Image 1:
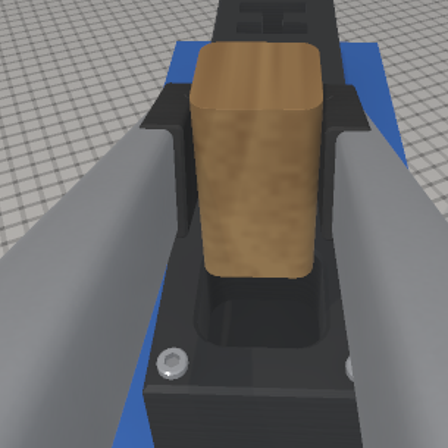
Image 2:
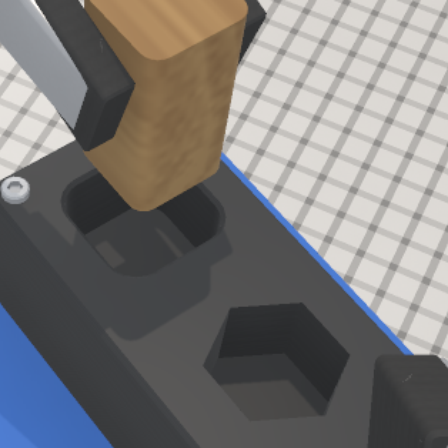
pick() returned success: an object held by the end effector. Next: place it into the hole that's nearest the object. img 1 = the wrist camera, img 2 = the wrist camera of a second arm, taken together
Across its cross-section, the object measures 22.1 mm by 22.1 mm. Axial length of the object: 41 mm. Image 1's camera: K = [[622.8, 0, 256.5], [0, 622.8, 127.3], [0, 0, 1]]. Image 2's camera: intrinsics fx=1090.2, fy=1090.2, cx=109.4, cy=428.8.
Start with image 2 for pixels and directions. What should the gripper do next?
It's lined up and straight, so slide it straight in.
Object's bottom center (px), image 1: [259, 236]
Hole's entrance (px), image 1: [262, 290]
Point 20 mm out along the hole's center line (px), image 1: [262, 229]
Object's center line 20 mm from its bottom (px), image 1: [258, 164]
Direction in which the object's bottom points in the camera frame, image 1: [0.01, 0.80, 0.60]
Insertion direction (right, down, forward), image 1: [0.01, 0.80, 0.60]
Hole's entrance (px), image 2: [143, 209]
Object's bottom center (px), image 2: [150, 156]
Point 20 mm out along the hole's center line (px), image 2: [148, 148]
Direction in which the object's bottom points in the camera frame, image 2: [-0.03, 0.43, 0.90]
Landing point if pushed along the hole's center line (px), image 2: [145, 208]
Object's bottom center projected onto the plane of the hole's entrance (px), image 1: [260, 289]
